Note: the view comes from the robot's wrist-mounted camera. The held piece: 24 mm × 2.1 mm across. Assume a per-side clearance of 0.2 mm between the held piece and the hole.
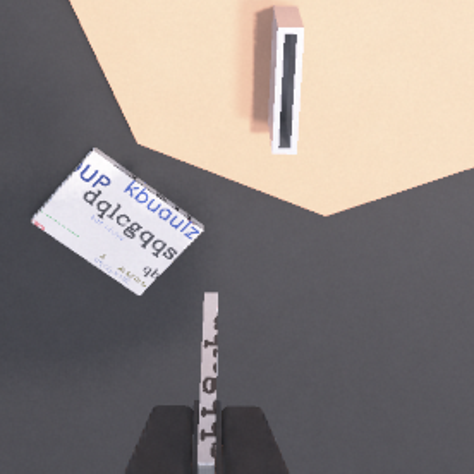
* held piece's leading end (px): (210, 353)
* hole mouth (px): (287, 92)
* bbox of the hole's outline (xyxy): [278, 33, 297, 148]
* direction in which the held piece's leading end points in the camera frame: [0.03, -0.39, 0.92]
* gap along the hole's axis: 0.0428 m
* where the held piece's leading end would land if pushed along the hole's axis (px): (211, 211)

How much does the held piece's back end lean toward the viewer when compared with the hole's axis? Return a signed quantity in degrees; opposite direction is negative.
-1.5

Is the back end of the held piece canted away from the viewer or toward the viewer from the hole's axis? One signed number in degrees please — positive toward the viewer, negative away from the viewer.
-1.5

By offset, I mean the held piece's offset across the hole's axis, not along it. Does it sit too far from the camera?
Yes.

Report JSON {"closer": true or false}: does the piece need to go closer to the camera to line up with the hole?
{"closer": true}

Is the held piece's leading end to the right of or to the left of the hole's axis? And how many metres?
left, 0.0170 m

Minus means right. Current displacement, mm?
17.0 mm
